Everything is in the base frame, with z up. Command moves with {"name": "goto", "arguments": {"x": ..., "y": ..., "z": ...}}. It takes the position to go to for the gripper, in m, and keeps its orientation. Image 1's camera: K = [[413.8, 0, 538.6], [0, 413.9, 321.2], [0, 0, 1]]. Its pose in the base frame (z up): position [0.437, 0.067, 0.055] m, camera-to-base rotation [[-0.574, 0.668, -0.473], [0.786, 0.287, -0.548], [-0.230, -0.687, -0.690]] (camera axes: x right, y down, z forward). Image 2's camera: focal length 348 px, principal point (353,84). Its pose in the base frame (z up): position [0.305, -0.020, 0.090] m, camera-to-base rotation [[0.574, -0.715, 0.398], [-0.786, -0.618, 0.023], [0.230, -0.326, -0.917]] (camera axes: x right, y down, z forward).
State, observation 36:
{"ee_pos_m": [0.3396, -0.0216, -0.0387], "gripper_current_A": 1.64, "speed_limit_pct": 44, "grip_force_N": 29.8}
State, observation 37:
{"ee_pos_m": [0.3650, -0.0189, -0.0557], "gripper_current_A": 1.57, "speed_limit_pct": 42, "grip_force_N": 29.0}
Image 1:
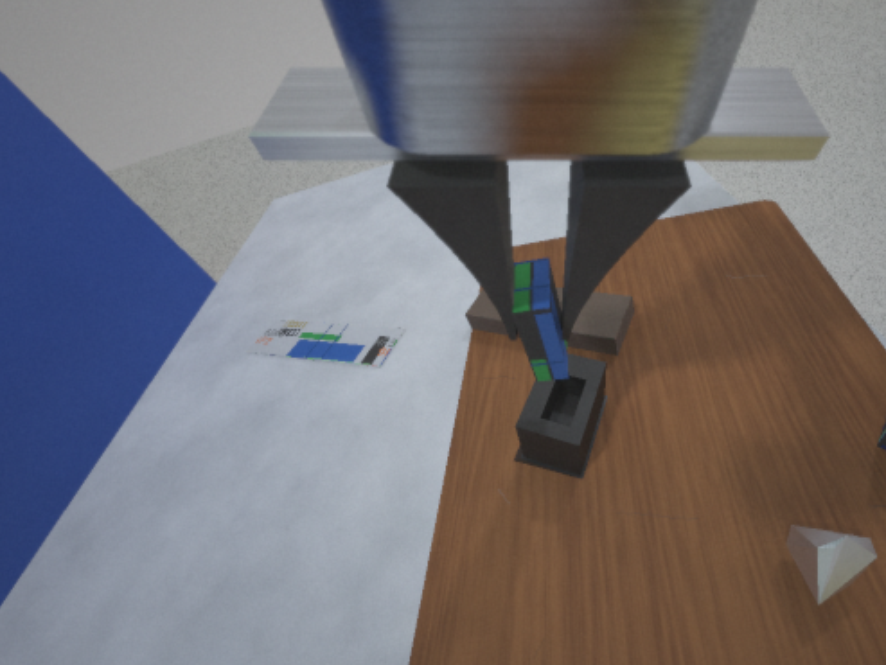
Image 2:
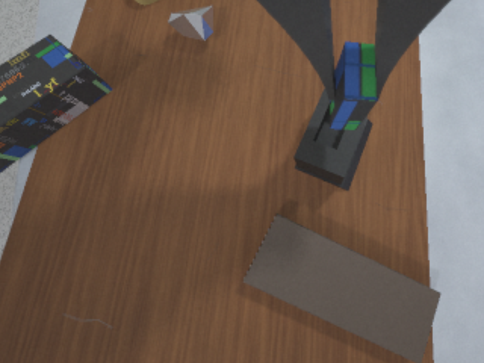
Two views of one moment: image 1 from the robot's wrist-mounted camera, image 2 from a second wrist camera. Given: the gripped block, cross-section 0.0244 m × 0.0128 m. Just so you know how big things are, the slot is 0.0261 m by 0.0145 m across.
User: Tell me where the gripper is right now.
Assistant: [0.3650, -0.0189, -0.0557]
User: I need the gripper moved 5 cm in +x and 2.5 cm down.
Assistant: {"name": "goto", "arguments": {"x": 0.4150, "y": -0.0189, "z": -0.0807}}
